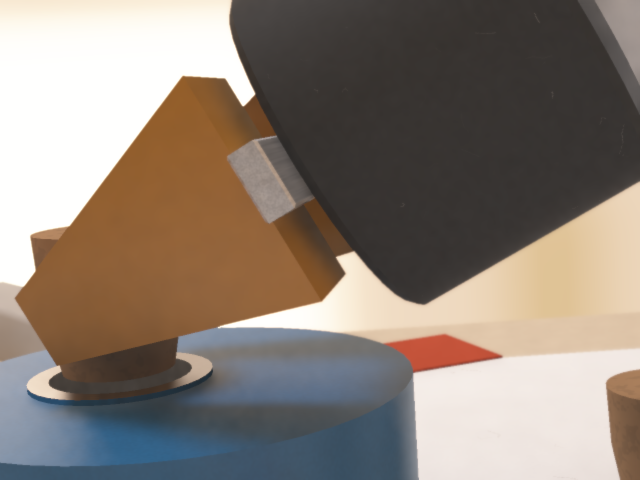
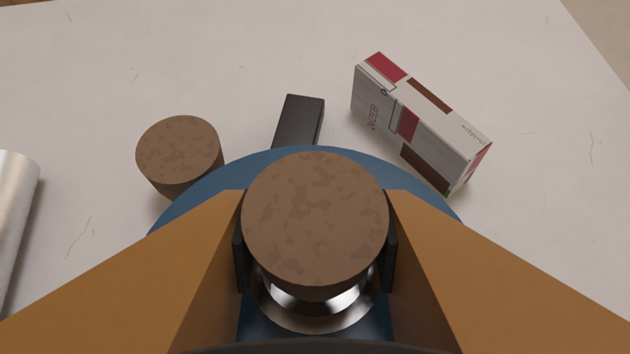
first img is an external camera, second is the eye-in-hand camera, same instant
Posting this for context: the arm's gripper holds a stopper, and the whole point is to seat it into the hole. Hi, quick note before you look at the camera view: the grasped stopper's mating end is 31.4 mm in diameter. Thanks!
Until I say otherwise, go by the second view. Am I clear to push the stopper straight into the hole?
Yes. It's lined up and straight, so guide it straight in.
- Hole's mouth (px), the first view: [121, 373]
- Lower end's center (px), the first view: [119, 367]
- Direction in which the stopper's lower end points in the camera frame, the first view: [0.06, 0.99, 0.13]
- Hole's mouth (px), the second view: [314, 260]
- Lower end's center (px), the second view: [314, 258]
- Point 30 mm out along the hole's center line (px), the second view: [314, 218]
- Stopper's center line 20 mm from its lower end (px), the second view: [314, 232]
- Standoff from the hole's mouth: 1.5 mm
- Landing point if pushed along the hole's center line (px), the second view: [314, 260]
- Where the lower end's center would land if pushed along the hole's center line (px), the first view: [120, 373]
